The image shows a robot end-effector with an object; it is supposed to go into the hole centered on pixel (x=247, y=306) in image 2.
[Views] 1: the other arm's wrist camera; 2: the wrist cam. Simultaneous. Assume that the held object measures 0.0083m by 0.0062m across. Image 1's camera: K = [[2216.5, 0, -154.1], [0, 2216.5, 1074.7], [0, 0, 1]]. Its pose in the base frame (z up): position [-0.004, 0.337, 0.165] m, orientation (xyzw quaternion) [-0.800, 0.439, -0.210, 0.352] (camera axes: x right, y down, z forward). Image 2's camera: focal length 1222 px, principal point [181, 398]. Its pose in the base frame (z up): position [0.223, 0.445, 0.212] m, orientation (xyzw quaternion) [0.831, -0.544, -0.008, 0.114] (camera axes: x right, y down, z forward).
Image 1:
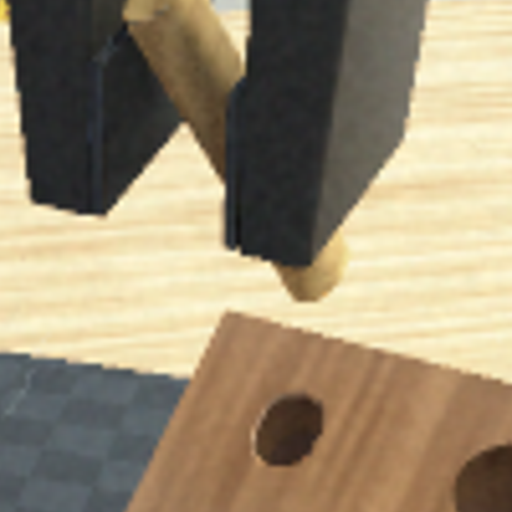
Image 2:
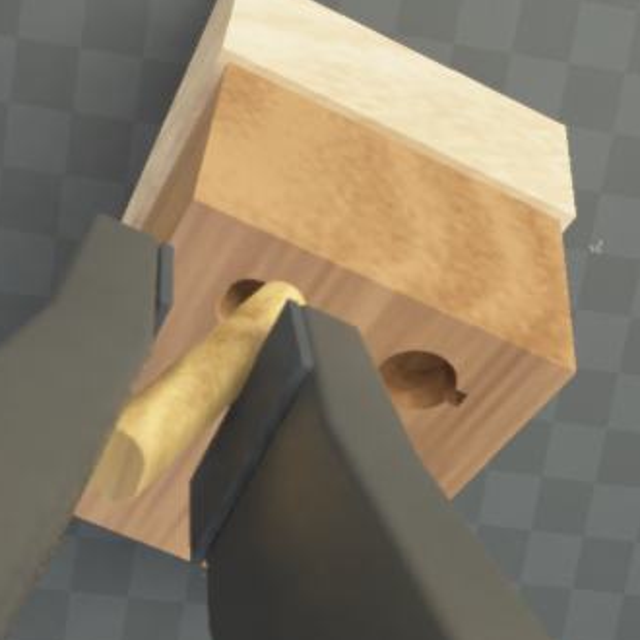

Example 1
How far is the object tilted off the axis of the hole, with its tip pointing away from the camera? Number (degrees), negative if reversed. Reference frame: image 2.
13.4
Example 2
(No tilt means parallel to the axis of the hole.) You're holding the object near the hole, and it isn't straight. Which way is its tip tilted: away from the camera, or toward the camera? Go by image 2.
away
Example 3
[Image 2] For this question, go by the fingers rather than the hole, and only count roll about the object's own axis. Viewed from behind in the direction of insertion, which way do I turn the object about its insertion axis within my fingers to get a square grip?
Clockwise
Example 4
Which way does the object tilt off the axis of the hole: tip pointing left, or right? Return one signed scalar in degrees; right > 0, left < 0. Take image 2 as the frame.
20.4
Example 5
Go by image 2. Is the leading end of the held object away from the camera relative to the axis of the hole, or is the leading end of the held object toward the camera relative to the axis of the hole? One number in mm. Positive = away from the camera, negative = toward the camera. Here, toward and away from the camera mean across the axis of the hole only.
-10.5
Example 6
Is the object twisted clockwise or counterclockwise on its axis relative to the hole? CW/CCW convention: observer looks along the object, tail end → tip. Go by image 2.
counterclockwise
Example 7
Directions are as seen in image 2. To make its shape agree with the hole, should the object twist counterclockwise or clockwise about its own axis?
clockwise
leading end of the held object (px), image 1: [321, 273]
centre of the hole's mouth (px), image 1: [287, 429]
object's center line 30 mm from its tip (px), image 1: [188, 47]
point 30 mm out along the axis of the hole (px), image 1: [253, 263]
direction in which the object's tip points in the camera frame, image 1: [0.57, 0.47, 0.67]
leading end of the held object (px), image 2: [278, 313]
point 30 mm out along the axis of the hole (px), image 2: [215, 481]
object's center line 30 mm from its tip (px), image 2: [151, 431]
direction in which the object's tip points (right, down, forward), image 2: [0.47, -0.43, 0.77]
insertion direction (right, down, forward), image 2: [0.15, -0.70, 0.70]
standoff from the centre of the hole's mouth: 12.6 mm
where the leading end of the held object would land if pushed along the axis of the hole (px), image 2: [289, 246]
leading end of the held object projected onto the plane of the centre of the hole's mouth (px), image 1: [332, 342]
